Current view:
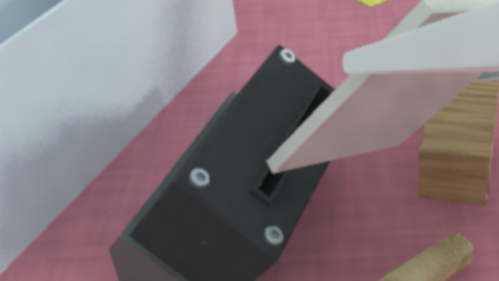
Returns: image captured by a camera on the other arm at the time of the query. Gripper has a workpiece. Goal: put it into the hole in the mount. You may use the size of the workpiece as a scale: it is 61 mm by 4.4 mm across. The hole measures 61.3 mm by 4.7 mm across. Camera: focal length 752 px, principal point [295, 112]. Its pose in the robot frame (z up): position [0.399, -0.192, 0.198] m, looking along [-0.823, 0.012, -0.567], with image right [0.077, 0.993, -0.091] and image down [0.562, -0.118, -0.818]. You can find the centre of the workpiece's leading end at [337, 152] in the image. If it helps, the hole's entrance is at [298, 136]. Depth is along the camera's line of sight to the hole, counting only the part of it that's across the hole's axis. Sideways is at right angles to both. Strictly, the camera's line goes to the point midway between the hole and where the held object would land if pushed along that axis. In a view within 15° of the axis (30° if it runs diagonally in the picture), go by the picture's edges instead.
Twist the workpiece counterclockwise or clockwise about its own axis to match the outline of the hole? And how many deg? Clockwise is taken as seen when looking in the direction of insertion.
35° counterclockwise
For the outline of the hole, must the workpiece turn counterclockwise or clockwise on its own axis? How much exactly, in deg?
35° counterclockwise
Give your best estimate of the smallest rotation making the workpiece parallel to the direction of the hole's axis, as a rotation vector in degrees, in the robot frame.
[-1, 0, 1]
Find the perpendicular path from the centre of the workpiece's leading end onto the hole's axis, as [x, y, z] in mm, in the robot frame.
[-5.7, -8.9, 8.6]
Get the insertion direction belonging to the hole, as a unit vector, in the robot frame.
[-0.27, -0.57, -0.77]
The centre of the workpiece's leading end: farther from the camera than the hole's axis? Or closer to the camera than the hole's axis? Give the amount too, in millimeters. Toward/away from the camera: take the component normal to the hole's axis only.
1.3 mm farther
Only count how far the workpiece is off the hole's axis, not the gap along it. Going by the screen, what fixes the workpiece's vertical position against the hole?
Bring it higher
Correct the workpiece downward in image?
No
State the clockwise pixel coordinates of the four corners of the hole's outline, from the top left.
[321, 85], [331, 93], [269, 197], [258, 188]
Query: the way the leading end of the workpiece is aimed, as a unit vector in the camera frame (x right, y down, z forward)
[-0.51, 0.54, 0.67]
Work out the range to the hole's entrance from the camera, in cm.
26.2 cm
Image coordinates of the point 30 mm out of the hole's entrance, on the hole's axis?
[346, 87]
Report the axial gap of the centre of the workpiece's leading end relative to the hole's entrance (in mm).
6.8
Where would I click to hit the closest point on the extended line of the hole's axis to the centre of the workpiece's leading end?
[308, 126]
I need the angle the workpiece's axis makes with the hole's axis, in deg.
1
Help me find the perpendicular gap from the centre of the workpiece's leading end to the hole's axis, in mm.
13.6
